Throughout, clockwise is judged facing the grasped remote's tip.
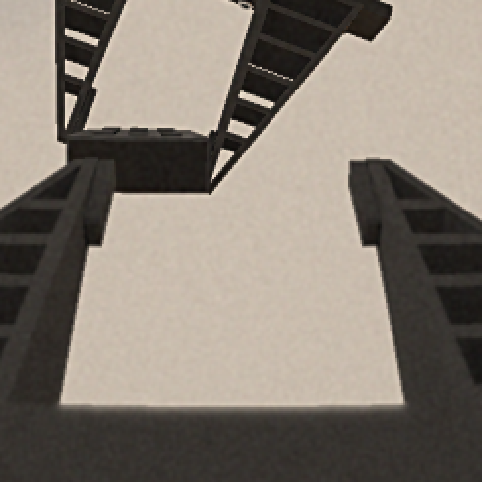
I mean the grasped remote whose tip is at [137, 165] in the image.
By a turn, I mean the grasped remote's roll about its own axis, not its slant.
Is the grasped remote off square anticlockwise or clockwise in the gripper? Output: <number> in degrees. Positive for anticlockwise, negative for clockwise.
+19
